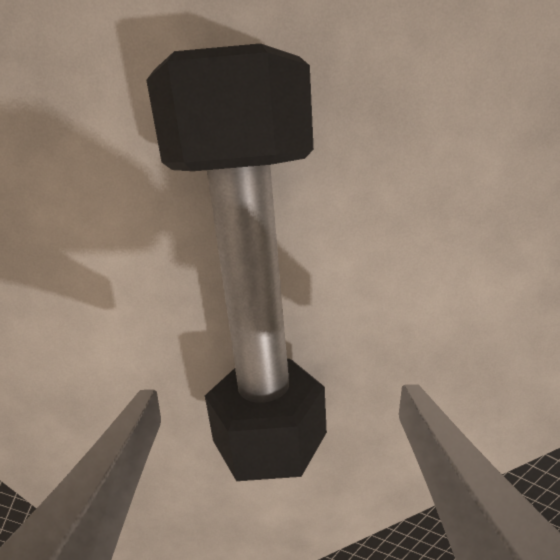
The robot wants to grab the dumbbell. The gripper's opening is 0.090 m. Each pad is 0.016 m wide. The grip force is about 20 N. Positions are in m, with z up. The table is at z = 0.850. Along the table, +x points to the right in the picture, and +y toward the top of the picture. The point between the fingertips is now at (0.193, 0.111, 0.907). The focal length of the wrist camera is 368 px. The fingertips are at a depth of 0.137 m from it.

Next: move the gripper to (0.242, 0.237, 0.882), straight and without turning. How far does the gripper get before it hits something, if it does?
About 0.083 m

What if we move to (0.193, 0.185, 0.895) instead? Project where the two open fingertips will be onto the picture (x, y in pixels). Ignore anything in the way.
(144, 200) and (413, 195)

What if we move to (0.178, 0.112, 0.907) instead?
(118, 405) and (360, 400)

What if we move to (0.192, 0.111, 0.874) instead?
(177, 356) and (373, 352)

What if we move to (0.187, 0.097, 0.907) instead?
(147, 436) and (380, 431)
